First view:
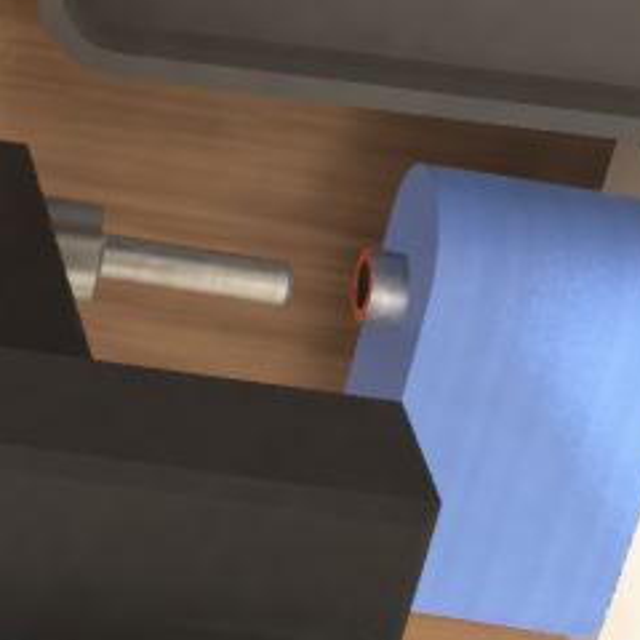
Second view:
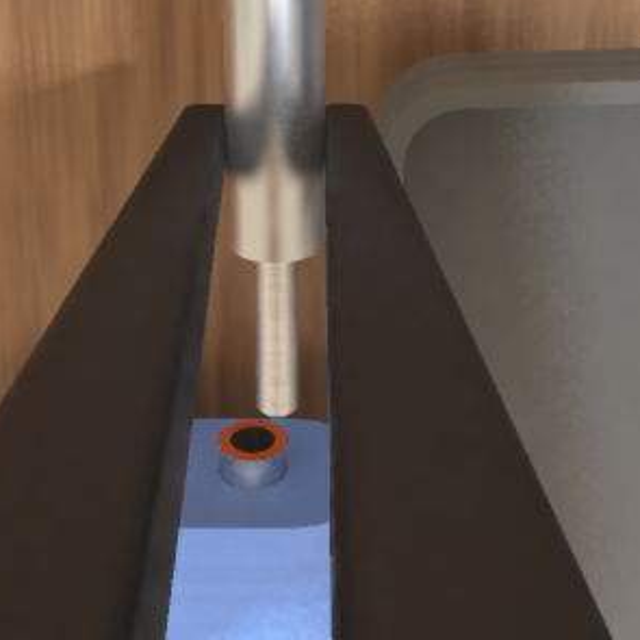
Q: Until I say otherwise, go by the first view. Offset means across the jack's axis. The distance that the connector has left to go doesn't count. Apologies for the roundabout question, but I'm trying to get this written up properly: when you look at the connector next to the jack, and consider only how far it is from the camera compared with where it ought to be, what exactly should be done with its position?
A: Move it farther from the camera

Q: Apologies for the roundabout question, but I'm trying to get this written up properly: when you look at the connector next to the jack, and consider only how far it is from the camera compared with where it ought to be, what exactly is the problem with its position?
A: It's too close to the camera

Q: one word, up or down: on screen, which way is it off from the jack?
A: down

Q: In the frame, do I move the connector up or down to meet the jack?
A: up
